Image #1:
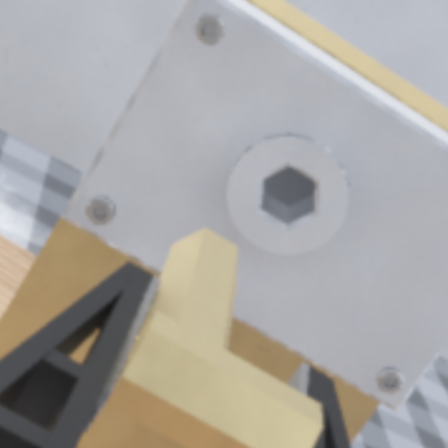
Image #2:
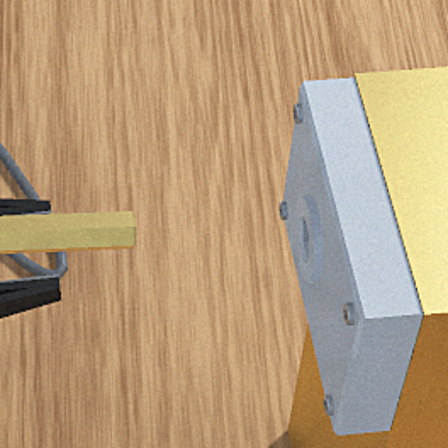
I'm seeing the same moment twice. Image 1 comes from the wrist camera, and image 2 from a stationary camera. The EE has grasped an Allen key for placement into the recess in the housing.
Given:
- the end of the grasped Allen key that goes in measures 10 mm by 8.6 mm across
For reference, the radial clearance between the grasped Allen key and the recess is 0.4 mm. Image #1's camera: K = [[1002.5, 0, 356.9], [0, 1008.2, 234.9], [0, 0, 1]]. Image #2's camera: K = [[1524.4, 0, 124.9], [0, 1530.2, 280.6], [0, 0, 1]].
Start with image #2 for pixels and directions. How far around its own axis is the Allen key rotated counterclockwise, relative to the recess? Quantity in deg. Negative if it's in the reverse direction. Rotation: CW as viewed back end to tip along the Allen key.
0
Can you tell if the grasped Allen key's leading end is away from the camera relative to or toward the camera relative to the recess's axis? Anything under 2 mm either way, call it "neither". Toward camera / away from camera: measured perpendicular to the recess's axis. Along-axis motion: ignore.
Away
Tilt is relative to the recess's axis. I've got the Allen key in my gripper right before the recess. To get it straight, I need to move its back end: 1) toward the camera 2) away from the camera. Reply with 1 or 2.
2
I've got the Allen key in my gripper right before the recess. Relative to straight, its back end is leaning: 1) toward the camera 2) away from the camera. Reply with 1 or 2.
1
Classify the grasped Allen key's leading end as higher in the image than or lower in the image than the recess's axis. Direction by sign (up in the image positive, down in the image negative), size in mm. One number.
5.8
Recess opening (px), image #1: x=288, y=196
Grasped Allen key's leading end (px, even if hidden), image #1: x=205, y=262
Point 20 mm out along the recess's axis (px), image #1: x=284, y=232
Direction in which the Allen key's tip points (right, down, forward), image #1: [-0.07, -0.26, 0.96]
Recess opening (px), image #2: x=304, y=239
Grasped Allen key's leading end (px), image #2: x=134, y=229
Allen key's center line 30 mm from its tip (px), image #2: x=13, y=234
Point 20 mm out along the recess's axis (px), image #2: x=223, y=246
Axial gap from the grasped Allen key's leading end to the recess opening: 40.9 mm
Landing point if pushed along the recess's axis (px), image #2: x=295, y=216
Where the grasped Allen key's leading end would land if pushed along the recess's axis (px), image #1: x=230, y=181
